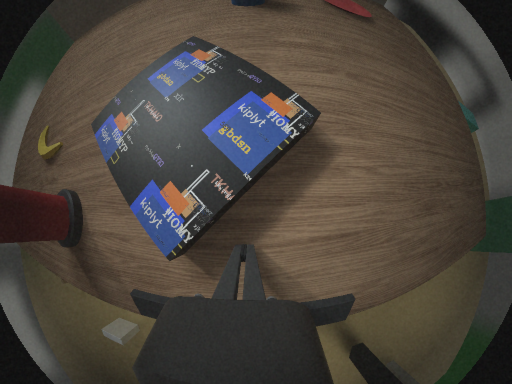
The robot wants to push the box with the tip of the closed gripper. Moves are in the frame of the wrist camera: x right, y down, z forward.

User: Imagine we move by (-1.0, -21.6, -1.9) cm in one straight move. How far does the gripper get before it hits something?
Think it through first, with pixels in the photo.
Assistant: Path of the gripper's tip: (244, 247) to (237, 38)
Height above the table: 0.4 cm to 5.5 cm
After 3.9 cm, a finger hits the box at (232, 202).
Answer: About 3.9 cm
